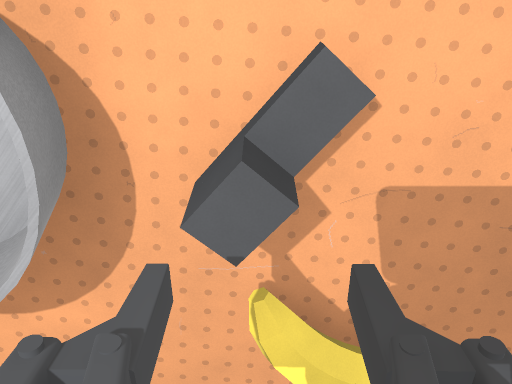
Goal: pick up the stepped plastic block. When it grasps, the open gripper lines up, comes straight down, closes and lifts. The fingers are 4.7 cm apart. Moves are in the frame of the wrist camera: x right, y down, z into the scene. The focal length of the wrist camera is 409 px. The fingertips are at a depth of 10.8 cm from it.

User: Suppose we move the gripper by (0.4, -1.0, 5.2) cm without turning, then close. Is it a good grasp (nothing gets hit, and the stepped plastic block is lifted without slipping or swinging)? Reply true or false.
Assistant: false

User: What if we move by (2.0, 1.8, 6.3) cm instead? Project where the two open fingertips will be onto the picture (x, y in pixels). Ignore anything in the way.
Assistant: (249, 291) and (362, 292)

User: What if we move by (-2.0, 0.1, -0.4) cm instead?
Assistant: (89, 290) and (274, 290)

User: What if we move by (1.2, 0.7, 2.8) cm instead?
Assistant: (224, 286) and (366, 286)
